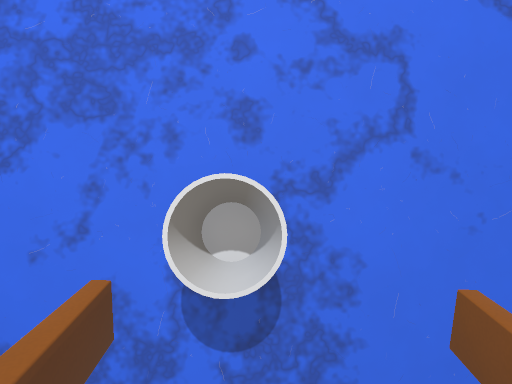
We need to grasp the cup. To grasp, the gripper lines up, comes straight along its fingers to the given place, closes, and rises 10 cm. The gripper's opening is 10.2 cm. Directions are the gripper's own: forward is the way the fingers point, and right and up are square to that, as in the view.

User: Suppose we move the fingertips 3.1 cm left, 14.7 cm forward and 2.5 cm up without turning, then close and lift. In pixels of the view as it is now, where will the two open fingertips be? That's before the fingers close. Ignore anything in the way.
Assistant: (151, 169) and (296, 173)

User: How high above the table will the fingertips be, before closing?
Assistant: 6.8 cm

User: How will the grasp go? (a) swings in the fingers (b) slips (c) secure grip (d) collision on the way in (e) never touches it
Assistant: b
